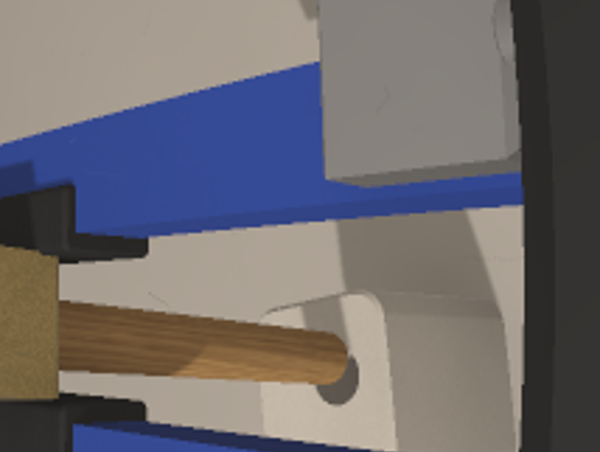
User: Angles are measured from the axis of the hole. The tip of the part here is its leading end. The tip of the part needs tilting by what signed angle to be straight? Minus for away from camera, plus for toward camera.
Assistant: +5.8°
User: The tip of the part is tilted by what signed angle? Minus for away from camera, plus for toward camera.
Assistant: -5.8°
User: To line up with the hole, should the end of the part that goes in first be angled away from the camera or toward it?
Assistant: toward
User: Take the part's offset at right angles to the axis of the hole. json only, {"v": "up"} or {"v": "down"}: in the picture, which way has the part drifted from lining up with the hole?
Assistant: {"v": "up"}
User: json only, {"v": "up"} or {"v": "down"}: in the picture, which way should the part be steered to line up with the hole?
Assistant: {"v": "down"}
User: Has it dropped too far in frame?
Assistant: No
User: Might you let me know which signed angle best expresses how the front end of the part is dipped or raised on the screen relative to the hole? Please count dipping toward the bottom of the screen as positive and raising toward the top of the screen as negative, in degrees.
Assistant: +3.0°
